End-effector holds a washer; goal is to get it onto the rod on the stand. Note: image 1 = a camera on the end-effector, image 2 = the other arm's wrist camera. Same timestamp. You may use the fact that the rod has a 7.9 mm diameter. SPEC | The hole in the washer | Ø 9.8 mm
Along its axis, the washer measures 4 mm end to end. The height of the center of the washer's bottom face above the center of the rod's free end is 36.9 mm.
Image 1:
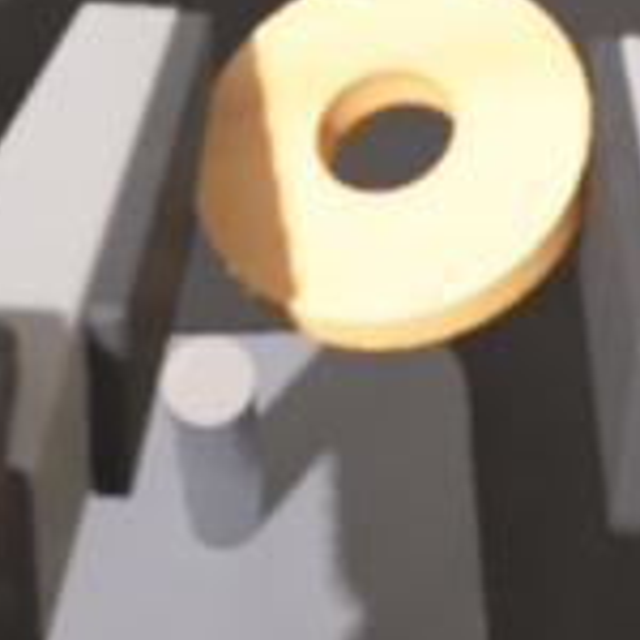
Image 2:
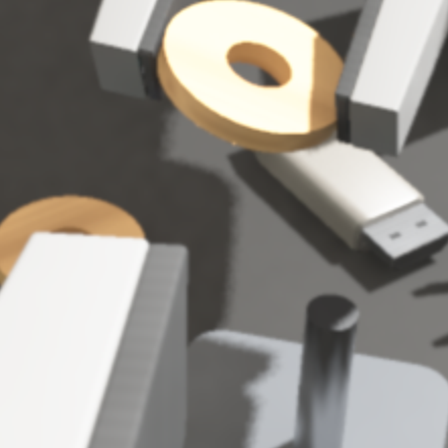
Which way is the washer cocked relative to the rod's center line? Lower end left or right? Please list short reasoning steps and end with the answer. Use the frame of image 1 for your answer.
Lower end at (399, 162)
10 mm back along its center line: (363, 78)
If it were straight, that would be at (404, 75)
The difference has a component of 41.1 px left
At about 15.79 px/mm, that's 41.1 / 15.79 = 2.6 mm
Its back end leans asin(2.6 / 10) = 15° that way, so its lower end points right
Final answer: Right
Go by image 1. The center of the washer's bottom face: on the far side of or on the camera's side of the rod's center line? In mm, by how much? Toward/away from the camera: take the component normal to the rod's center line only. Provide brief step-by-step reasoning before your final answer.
Image 1: lower end at (399, 162), rod at (208, 380)
Image 2: lower end at (250, 86), rod at (332, 311)
Let g be the gap along the axis, d the offset away from image 1's camera, and s the offset to the right in image 1
s ≈ 14.9 mm
In image 1 it looks 11.9 mm out along the axis: 0.43 g + 0.9 d - 0.11 s = 11.9
In image 2 it looks 29.5 mm out along the axis: 0.74 g - 0.68 d + 0.05 s = 29.5
Solving: g = 36.6 mm, d = -2.4 mm
Final answer: Camera's side, 2.4 mm
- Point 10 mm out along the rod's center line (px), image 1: (202, 325)
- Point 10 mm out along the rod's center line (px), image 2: (337, 261)
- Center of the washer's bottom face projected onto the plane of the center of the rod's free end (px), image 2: (236, 285)
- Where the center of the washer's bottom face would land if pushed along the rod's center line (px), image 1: (383, 398)
